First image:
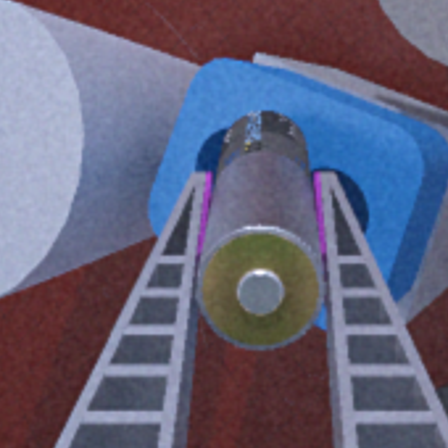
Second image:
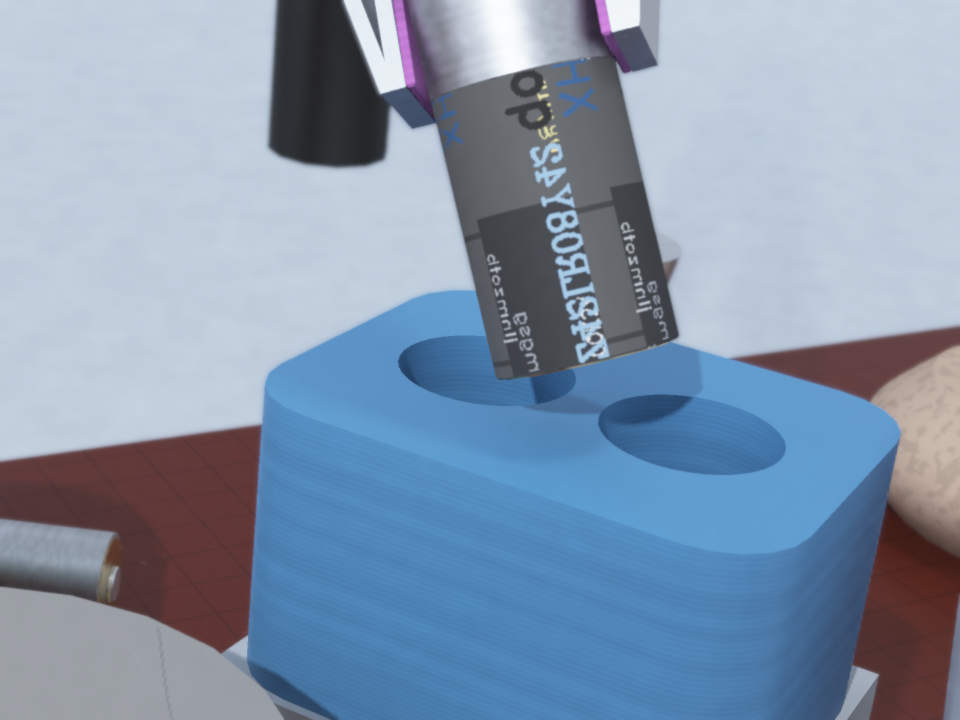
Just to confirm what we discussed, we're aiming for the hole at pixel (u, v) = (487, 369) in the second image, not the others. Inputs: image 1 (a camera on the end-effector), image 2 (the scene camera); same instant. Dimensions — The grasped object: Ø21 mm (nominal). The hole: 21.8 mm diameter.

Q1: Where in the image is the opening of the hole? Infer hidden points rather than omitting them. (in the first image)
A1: (325, 213)
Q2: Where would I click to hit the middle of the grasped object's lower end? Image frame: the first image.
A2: (264, 151)
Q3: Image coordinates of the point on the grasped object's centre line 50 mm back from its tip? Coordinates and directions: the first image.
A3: (262, 237)
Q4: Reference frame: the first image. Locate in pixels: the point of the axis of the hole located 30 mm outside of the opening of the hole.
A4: (279, 226)
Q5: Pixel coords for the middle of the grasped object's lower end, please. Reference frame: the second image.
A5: (588, 359)
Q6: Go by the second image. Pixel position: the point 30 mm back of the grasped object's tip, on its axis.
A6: (526, 96)
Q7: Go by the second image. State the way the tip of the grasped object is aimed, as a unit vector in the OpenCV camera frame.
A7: [0.23, 0.97, 0.04]
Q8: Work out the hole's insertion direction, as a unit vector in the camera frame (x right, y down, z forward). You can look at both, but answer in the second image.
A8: [-0.10, 0.92, 0.38]
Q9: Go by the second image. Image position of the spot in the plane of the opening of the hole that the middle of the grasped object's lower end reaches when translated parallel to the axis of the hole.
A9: (578, 433)
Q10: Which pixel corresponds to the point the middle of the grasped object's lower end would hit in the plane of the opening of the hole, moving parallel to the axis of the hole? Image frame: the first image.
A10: (278, 151)
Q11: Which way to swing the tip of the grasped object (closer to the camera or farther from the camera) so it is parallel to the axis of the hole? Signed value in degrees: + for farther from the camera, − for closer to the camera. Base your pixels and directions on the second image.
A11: 19
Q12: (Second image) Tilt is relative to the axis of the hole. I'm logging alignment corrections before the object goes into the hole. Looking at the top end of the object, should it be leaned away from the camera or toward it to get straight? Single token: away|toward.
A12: toward
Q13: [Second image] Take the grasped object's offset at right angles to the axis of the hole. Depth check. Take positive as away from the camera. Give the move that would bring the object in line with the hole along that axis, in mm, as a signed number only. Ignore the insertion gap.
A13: +15
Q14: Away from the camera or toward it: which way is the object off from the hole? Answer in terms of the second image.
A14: toward
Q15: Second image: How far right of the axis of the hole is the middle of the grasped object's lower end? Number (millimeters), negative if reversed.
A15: 12
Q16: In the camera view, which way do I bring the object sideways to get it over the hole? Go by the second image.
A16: To the left
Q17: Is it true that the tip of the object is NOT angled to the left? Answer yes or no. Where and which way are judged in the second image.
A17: yes
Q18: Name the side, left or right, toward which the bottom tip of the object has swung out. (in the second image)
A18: right
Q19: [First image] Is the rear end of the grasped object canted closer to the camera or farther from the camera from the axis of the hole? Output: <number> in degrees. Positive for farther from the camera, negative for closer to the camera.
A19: -19
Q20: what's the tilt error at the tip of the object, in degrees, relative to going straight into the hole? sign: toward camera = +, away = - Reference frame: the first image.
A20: -19°
